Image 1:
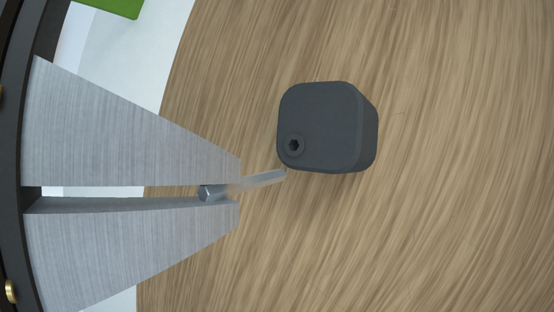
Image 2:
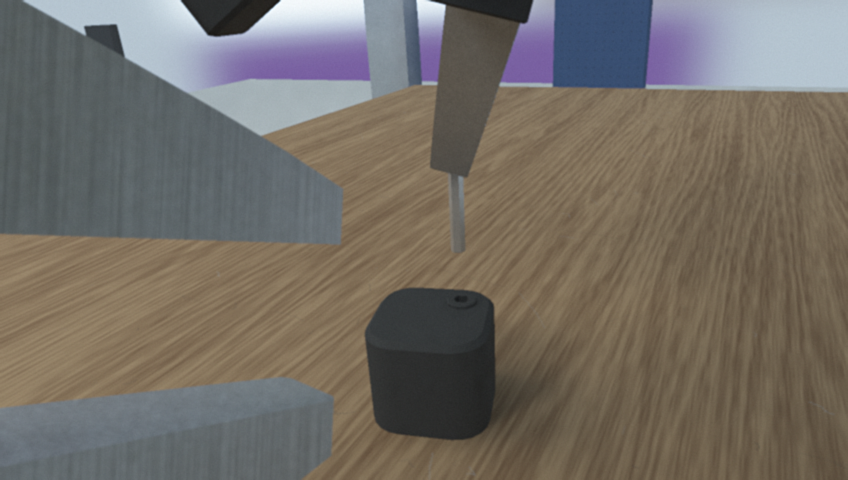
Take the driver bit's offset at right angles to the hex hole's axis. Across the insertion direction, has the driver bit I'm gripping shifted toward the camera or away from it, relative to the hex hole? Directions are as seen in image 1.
It has shifted toward the camera.
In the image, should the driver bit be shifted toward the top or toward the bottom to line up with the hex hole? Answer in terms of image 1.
Toward the top
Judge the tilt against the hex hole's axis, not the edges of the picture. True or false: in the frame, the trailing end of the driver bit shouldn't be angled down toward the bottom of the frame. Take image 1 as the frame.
True
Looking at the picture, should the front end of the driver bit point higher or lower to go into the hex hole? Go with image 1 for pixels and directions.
lower
